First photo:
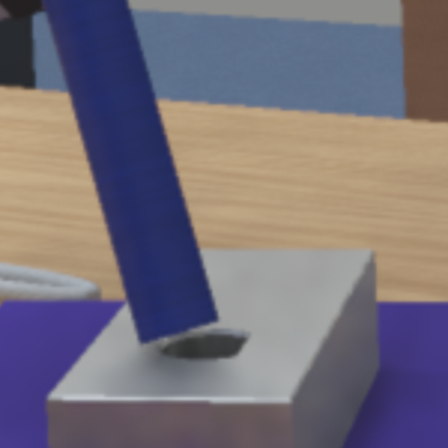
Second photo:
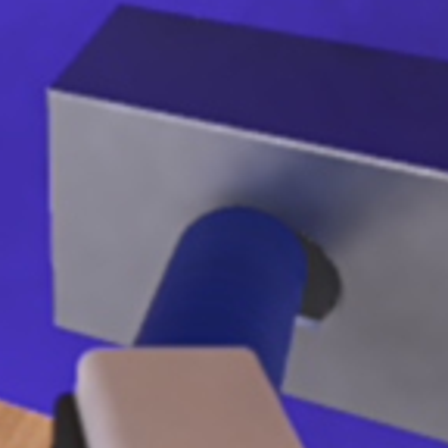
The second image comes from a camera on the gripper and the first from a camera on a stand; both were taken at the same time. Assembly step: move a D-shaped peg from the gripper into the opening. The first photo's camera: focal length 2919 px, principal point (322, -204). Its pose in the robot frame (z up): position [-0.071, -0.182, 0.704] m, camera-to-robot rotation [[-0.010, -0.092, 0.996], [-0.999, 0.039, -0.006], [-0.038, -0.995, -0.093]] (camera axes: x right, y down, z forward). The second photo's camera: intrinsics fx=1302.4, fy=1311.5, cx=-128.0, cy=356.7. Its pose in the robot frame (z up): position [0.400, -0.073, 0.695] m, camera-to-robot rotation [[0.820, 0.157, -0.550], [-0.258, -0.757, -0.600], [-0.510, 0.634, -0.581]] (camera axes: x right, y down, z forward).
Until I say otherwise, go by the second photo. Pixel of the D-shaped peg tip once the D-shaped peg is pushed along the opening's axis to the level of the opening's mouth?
(246, 252)

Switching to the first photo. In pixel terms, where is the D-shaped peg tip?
(185, 330)

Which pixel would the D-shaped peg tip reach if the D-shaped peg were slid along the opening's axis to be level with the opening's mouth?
(186, 349)

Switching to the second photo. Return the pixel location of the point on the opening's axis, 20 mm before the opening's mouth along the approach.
(203, 399)

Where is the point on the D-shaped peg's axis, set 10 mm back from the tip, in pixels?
(225, 305)

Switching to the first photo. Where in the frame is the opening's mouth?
(211, 344)

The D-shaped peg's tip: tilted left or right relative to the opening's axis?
right

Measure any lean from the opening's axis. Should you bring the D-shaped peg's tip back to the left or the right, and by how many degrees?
The left, 13.7°

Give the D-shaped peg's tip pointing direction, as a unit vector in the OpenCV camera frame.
[0.28, 0.95, -0.14]

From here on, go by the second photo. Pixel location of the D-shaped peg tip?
(237, 267)

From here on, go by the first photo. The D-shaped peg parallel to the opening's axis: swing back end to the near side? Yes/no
yes

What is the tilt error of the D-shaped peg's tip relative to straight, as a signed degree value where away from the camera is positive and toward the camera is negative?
-14.3°

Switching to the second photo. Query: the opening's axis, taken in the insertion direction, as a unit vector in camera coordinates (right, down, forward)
[0.51, -0.63, 0.58]

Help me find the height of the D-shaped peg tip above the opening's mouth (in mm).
2.8

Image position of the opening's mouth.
(269, 281)

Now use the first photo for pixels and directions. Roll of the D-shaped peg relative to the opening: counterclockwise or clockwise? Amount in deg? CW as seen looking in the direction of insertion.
28.1° counterclockwise

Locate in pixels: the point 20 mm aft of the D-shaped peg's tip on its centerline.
(148, 200)

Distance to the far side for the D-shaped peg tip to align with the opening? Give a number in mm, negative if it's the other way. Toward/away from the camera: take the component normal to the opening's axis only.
+2.1

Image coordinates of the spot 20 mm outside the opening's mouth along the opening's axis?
(205, 212)

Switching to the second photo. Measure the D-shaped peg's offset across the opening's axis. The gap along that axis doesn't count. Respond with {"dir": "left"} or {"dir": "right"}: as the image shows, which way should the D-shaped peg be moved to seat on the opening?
{"dir": "right"}

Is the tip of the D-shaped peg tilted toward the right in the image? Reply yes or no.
no
